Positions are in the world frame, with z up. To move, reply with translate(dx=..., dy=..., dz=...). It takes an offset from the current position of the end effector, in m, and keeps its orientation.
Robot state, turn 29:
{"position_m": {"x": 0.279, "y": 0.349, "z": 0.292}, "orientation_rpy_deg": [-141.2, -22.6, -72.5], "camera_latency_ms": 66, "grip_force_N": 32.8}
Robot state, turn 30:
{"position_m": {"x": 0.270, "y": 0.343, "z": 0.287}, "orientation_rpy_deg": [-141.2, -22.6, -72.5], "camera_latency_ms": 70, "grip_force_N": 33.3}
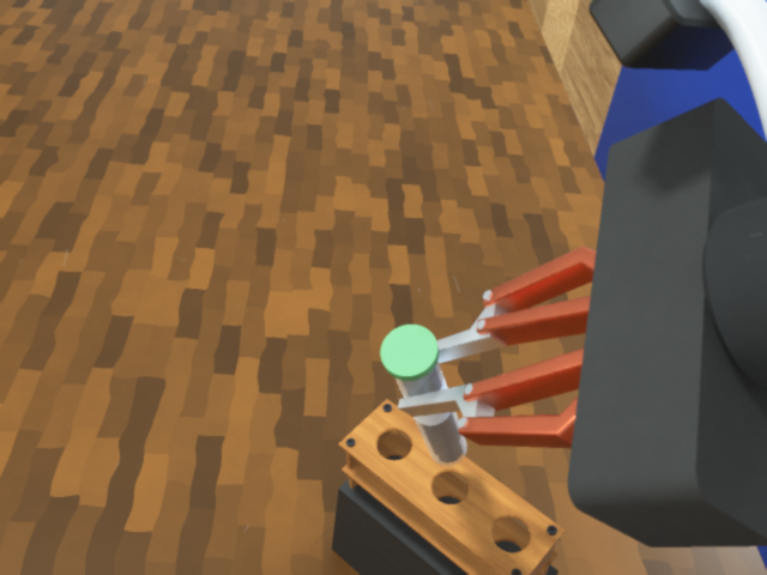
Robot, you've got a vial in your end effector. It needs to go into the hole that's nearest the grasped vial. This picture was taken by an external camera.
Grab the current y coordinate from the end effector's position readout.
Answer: 0.343 m

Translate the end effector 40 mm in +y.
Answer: translate(dx=0.000, dy=0.040, dz=0.000)

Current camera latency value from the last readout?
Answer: 70 ms
